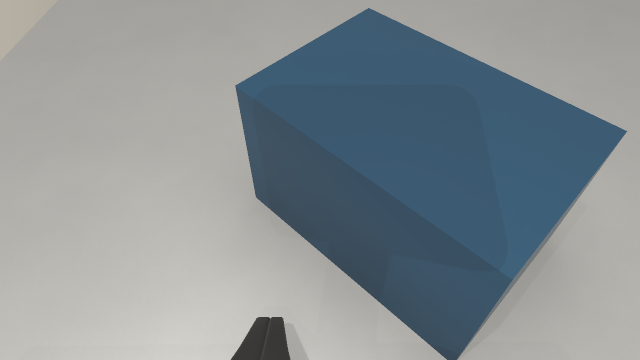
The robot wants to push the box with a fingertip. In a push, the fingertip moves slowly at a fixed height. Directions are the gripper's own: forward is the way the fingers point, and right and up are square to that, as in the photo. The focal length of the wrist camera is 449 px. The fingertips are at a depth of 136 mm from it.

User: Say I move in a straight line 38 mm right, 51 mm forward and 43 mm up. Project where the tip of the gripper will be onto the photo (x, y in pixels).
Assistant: (377, 162)

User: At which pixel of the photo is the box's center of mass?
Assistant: (407, 170)

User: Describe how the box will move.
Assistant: It slides, and turns clockwise by about 30° (seen from above).
